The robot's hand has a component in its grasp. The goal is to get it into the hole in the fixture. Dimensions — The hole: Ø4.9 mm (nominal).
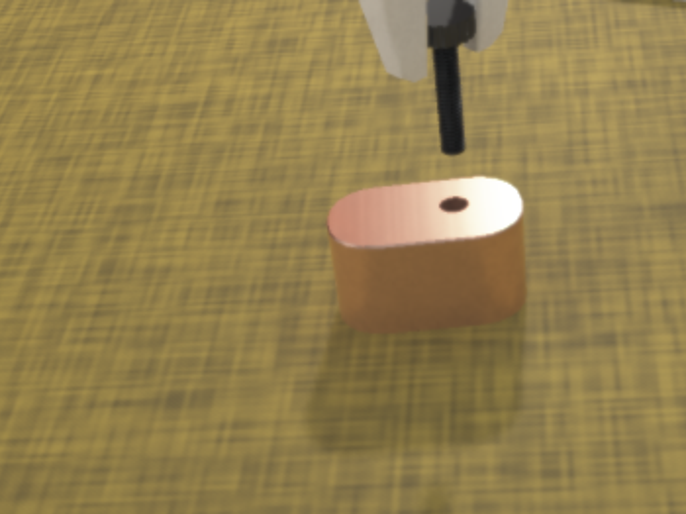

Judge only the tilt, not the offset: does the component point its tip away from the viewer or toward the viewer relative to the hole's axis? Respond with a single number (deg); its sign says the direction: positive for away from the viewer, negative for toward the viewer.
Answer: 0.0
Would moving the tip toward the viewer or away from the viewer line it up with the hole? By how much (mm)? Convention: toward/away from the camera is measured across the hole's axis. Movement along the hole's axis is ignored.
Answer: 0.7 mm away
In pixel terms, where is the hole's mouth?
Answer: (454, 204)
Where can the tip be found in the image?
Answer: (453, 149)
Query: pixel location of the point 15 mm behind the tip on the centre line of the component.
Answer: (446, 60)
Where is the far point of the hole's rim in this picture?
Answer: (453, 196)
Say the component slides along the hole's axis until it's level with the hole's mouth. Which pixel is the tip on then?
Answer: (457, 206)
